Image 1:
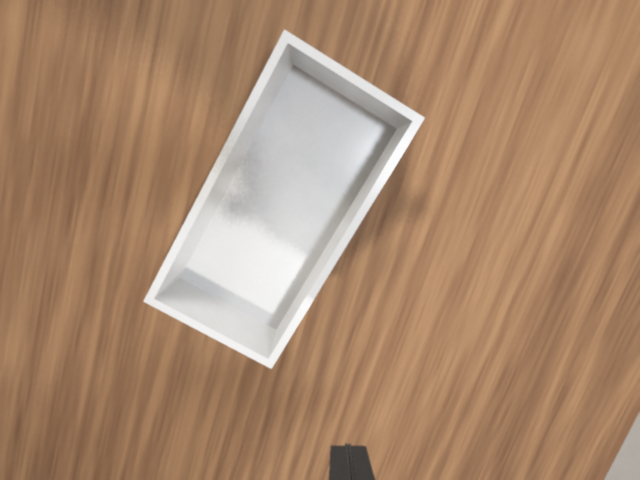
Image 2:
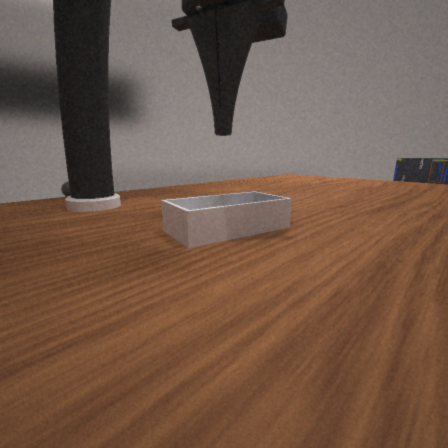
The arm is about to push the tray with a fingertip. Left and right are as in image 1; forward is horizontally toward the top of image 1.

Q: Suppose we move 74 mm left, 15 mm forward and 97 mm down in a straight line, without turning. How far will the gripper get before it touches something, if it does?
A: About 91 mm
